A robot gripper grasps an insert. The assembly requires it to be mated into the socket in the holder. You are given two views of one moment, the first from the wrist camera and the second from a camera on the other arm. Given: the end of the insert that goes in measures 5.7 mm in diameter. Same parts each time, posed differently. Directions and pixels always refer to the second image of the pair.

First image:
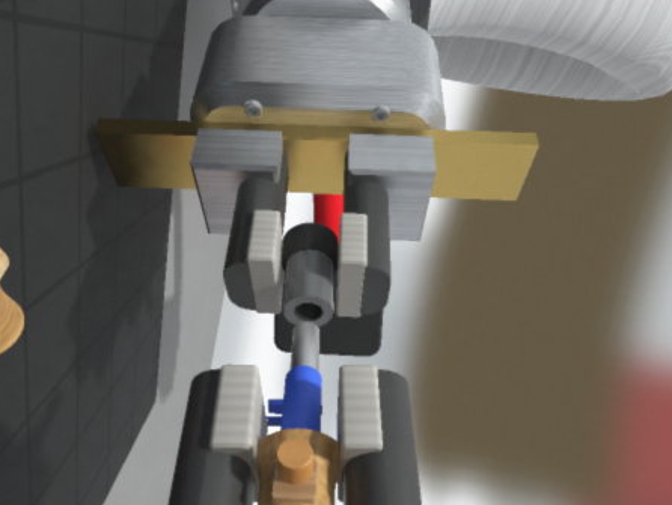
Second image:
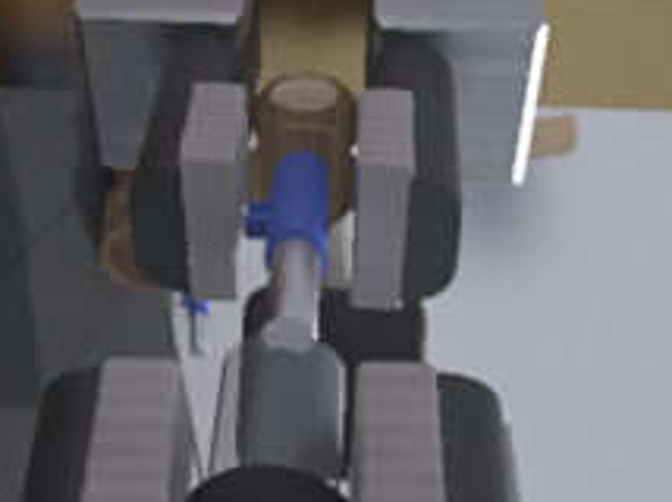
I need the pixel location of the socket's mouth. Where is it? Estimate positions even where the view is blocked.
[283, 372]
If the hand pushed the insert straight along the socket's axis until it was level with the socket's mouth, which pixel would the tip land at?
[282, 408]
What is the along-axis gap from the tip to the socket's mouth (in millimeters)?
9.5 mm

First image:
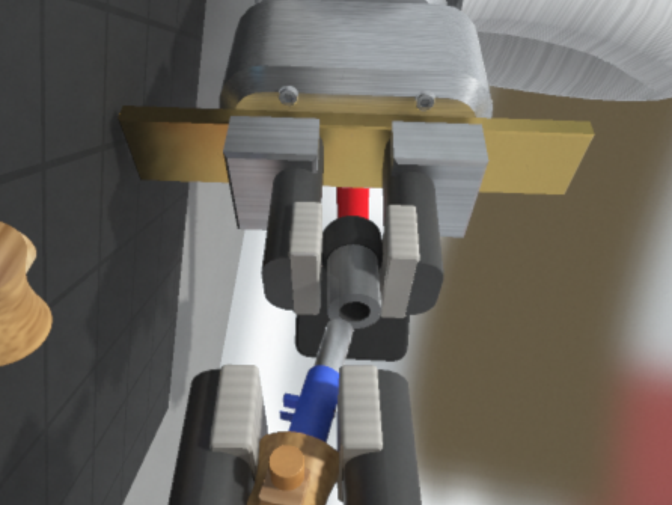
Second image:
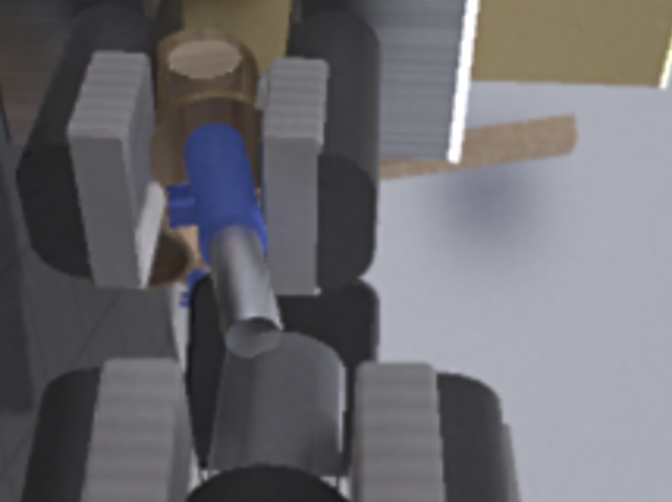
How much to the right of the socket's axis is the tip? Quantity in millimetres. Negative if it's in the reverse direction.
-3.2
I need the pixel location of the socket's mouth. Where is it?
[283, 372]
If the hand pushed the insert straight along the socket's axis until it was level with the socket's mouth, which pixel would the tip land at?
[250, 364]
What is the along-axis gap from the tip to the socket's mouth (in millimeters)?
3.4 mm
